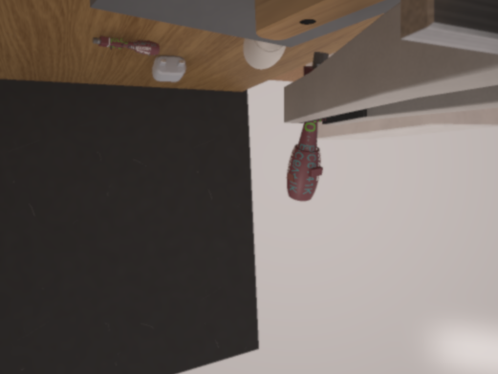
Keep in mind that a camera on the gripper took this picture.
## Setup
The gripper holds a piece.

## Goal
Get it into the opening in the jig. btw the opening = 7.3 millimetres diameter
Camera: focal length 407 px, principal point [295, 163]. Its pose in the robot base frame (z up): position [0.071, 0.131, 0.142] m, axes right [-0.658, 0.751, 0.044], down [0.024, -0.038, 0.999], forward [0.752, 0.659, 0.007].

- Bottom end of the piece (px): [321, 52]
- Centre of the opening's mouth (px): [307, 21]
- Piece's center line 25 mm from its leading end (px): [312, 109]
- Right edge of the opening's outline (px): [316, 21]
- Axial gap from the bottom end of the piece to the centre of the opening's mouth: 14 mm
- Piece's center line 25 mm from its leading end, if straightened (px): [324, 111]
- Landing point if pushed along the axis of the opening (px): [320, 19]
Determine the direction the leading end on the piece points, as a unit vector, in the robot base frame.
[-0.39, -0.11, -0.92]
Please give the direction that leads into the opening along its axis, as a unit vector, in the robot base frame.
[0.00, 0.00, -1.00]
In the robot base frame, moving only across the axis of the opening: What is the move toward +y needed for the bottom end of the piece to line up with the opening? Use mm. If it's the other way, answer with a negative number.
-2
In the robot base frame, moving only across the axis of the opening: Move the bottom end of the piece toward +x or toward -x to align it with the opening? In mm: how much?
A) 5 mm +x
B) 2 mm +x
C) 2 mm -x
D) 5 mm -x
A
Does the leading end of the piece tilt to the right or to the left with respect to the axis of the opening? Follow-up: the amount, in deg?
Right, 11 deg
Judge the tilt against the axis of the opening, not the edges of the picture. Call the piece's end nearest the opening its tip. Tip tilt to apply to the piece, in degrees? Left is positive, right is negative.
+11°
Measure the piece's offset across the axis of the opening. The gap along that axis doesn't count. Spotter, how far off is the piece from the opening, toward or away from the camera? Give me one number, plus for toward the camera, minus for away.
+2 mm
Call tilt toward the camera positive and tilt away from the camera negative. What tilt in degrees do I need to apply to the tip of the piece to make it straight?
-21°
